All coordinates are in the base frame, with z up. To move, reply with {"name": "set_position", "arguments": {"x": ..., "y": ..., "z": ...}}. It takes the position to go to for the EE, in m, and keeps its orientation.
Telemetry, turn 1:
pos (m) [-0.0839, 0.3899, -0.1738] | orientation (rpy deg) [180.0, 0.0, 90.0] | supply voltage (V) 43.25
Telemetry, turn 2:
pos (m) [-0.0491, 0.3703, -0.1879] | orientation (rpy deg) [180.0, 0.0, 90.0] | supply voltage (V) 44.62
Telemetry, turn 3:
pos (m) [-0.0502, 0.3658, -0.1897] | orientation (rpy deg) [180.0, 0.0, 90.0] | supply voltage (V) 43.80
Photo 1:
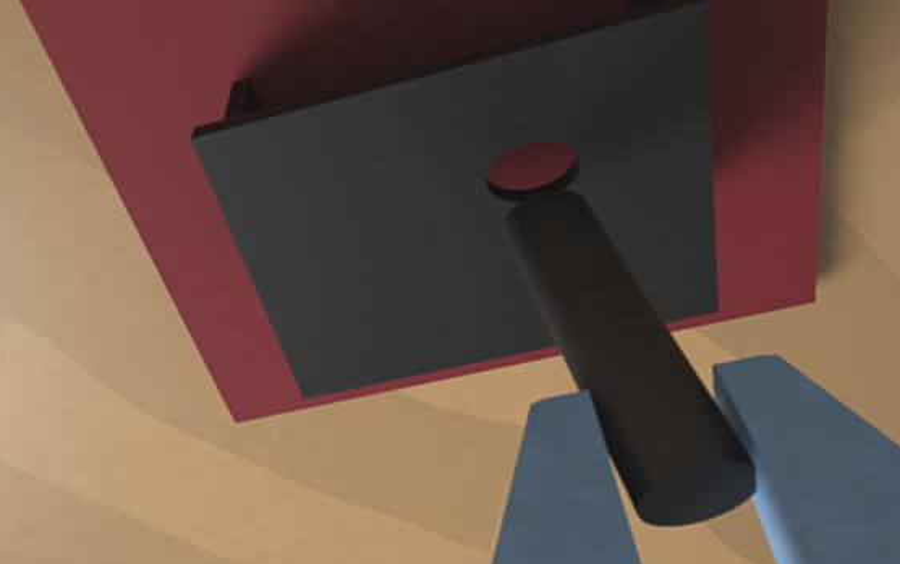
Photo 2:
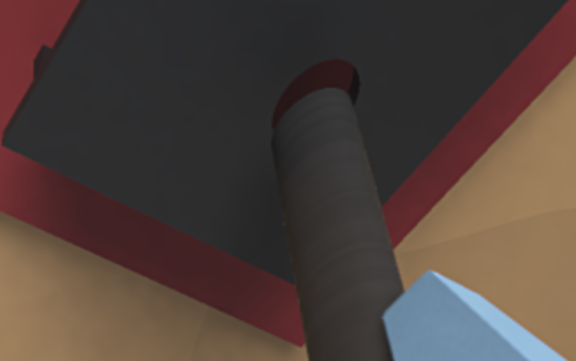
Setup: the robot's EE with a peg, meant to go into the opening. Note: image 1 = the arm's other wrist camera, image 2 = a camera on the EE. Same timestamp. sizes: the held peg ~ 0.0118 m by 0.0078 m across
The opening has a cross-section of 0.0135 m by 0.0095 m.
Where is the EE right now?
[-0.0502, 0.3658, -0.1897]
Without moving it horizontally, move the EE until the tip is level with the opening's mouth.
{"name": "set_position", "arguments": {"x": -0.0502, "y": 0.3658, "z": -0.1977}}
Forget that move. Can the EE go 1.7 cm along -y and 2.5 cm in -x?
{"name": "set_position", "arguments": {"x": -0.0752, "y": 0.3488, "z": -0.1897}}
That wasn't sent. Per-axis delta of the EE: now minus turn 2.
[-0.0011, -0.0045, -0.0018]
